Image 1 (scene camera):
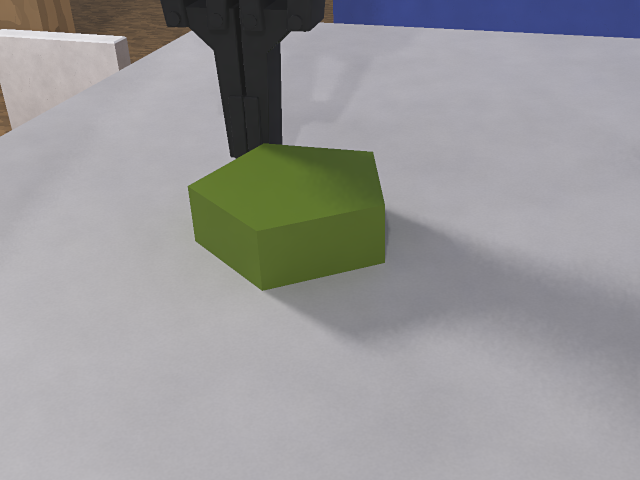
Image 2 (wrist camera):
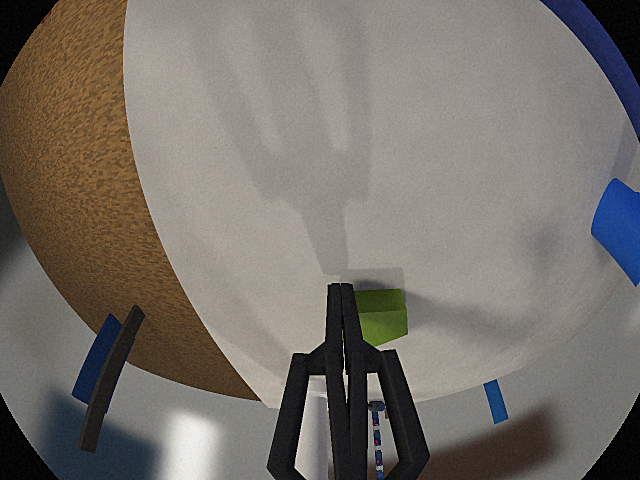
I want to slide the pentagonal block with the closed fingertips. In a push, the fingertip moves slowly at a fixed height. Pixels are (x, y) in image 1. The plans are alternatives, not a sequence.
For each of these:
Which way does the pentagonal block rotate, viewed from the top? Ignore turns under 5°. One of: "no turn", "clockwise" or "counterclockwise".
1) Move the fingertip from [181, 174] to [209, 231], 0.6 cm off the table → counterclockwise
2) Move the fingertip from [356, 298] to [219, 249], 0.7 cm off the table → clockwise
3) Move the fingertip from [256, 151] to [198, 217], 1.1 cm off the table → counterclockwise
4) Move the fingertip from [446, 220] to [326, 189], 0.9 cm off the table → counterclockwise
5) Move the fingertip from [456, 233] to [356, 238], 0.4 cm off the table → clockwise
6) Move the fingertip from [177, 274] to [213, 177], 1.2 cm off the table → clockwise
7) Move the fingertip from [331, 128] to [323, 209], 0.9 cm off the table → clockwise
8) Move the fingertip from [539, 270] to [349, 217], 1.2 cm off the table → no turn
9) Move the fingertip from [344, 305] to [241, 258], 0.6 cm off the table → clockwise
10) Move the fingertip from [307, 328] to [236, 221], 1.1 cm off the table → clockwise
